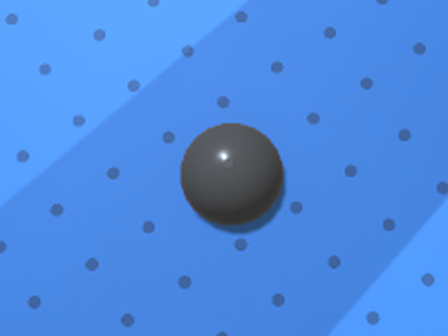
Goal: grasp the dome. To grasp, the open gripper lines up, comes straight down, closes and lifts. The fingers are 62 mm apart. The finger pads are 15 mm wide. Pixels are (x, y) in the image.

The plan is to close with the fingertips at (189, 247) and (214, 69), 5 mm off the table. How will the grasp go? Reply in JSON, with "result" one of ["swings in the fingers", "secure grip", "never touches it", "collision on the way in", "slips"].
{"result": "secure grip"}
